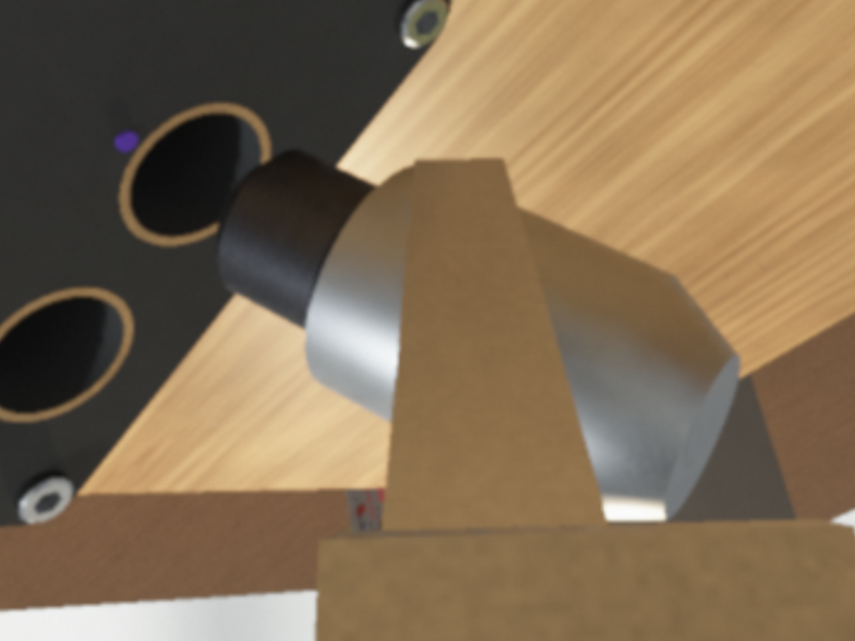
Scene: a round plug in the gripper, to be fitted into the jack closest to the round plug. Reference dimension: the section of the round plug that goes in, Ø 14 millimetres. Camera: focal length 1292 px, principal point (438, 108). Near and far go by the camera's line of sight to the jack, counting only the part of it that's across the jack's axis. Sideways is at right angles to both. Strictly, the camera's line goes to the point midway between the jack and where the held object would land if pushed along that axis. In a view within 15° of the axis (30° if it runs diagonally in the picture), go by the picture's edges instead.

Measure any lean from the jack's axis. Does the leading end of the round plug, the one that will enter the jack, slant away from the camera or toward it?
toward
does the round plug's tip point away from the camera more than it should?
no
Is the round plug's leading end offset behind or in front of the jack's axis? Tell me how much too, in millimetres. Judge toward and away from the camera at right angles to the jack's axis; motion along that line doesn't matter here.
in front, 4 mm
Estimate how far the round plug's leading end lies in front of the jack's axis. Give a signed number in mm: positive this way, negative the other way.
4
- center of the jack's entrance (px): (197, 175)
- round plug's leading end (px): (252, 213)
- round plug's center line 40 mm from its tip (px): (655, 412)
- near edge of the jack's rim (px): (160, 135)
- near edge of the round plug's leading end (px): (234, 188)
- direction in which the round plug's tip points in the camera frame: [-0.83, -0.35, 0.43]
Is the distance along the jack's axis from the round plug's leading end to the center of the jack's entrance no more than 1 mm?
no
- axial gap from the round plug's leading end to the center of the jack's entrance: 12 mm
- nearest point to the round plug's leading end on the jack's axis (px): (258, 244)
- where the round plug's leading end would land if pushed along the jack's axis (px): (190, 145)
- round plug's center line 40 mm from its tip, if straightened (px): (539, 526)
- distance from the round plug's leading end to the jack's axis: 4 mm
